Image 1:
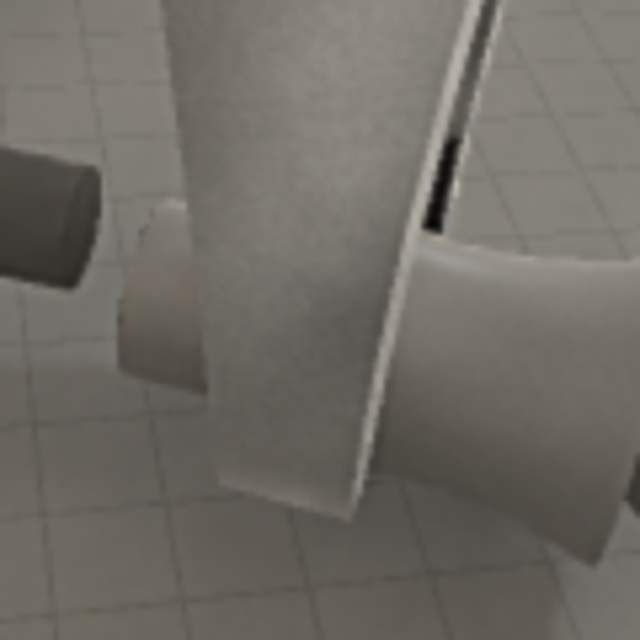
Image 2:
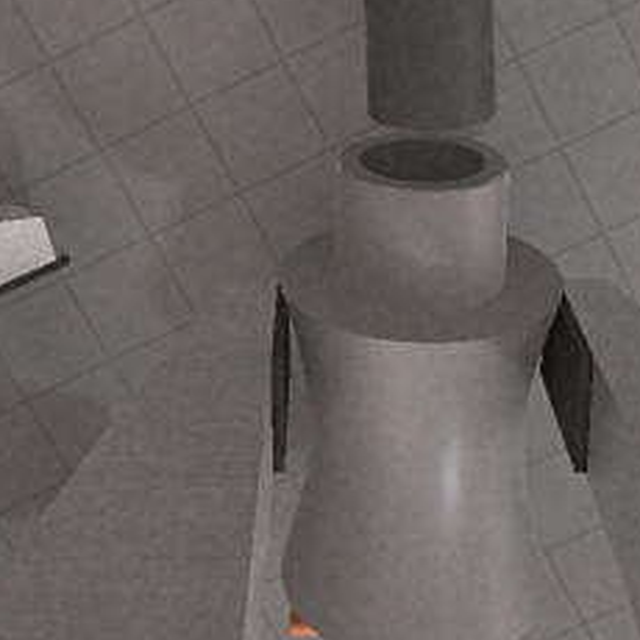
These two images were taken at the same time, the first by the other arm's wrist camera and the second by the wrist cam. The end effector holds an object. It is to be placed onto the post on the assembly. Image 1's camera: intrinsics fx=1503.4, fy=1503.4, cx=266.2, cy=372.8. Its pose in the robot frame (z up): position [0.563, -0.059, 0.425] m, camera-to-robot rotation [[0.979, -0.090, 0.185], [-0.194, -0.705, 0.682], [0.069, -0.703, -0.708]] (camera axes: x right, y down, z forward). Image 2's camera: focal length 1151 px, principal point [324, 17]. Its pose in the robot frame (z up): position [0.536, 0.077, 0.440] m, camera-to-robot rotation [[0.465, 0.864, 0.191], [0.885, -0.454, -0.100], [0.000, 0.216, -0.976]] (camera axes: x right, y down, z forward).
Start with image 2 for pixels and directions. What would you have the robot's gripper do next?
Swing the object's back end 3° right, pivoting on its leading end. Move the object 1 mm right and 6 mm to the near side. Then push it straight on.
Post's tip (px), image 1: [81, 229]
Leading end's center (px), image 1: [146, 287]
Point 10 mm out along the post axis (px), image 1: [168, 247]
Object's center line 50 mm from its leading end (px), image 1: [584, 401]
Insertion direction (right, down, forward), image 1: [-0.97, -0.22, 0.12]
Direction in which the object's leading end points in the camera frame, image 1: [-0.96, -0.25, 0.15]
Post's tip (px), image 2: [431, 110]
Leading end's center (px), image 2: [421, 159]
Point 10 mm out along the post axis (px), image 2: [433, 195]
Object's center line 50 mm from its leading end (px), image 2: [414, 530]
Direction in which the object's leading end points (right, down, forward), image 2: [0.00, -0.98, -0.22]
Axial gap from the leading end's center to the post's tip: 8 mm
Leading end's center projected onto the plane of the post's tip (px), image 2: [420, 96]
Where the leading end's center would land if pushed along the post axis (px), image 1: [80, 273]
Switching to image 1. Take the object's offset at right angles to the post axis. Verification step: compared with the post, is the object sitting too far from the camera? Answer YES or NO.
YES
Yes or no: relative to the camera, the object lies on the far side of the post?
Yes
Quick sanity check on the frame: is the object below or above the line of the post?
Below
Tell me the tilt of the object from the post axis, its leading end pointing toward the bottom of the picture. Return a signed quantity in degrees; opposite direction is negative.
-2
